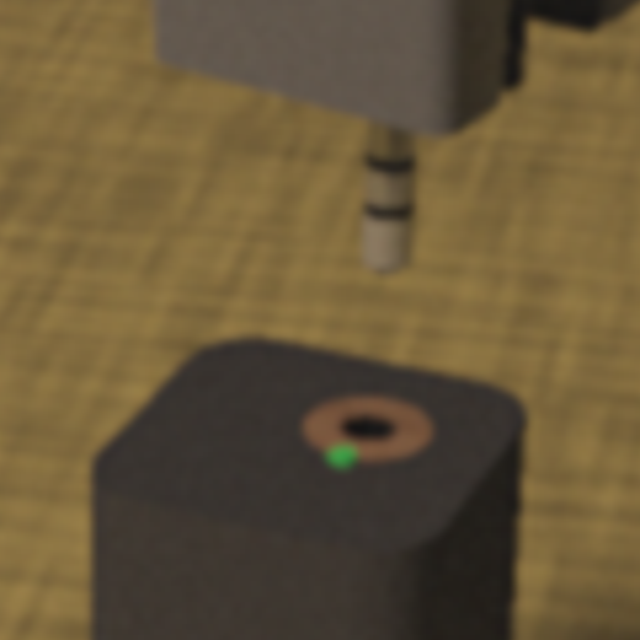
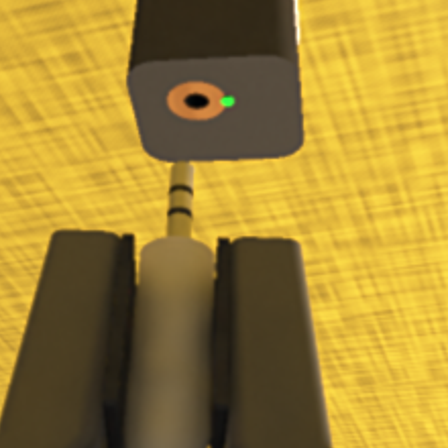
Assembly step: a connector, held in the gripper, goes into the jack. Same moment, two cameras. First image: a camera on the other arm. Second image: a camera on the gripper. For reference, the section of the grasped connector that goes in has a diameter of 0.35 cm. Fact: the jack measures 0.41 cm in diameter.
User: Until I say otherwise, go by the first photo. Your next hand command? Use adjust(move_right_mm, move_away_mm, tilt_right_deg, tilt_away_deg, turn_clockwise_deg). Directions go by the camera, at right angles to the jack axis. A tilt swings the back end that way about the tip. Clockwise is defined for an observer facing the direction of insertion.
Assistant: adjust(-0.9, -1.4, 0, 0, 0)
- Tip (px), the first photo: x=387, y=266
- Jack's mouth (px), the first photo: x=368, y=428
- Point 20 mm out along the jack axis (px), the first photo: x=378, y=166
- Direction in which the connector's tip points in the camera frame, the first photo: [-0.03, 0.84, 0.54]
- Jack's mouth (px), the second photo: x=196, y=101
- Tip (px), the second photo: x=182, y=165
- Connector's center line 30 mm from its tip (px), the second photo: x=169, y=384
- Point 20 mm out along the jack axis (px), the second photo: x=191, y=216
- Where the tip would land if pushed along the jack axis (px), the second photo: x=186, y=100
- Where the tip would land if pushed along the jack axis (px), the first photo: x=381, y=419
